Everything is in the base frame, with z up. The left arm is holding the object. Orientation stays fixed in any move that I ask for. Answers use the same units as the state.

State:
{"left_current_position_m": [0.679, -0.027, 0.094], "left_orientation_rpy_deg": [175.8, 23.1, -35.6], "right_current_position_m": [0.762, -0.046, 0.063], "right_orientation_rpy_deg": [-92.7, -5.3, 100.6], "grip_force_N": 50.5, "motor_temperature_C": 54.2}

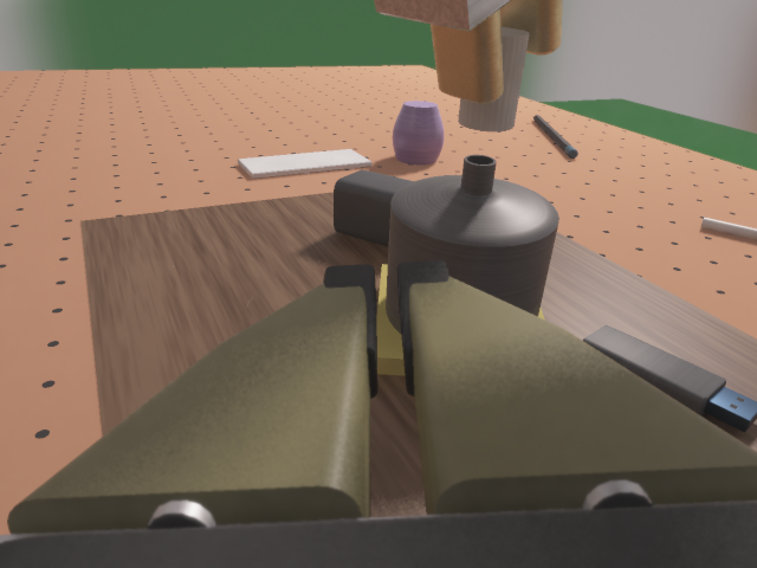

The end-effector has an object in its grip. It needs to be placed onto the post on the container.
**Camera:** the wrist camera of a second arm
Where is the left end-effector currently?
[0.679, -0.027, 0.094]
